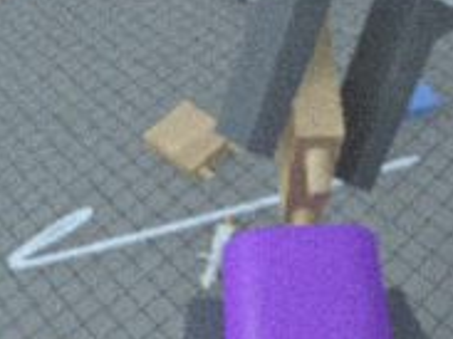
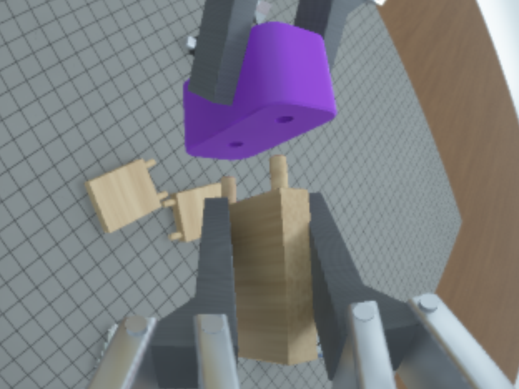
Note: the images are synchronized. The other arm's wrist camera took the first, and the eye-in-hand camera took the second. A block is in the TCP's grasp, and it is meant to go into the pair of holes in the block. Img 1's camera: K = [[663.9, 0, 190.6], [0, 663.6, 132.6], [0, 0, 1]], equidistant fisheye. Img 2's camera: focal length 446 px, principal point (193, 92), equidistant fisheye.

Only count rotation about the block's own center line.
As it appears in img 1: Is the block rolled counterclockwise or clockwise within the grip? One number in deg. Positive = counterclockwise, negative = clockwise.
31
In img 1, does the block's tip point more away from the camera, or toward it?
Toward
